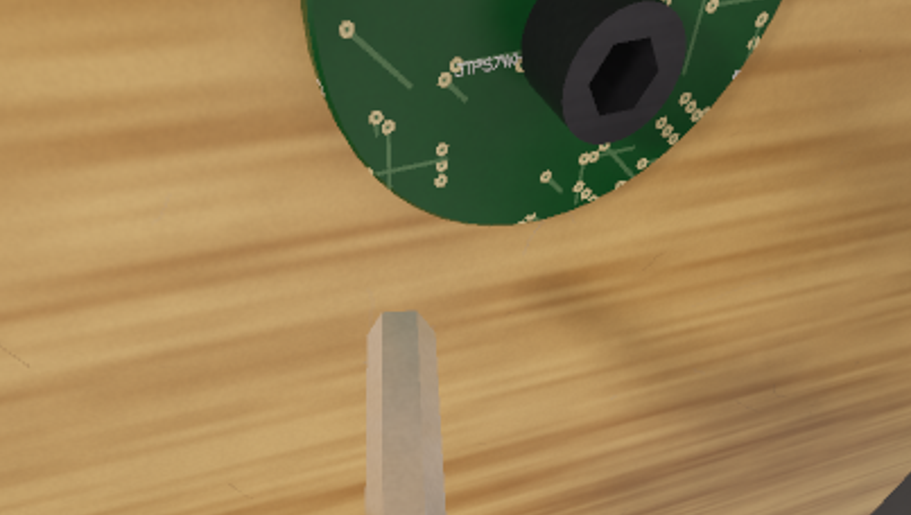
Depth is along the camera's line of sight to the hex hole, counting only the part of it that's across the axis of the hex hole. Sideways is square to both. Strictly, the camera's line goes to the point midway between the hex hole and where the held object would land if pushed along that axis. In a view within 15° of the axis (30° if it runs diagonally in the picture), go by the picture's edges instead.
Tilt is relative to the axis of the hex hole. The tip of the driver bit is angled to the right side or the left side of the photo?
It is angled to the right side.

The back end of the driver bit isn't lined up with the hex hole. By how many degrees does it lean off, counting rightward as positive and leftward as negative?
-16°

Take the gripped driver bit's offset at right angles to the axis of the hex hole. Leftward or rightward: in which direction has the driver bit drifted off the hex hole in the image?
Leftward

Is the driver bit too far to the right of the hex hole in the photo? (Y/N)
N
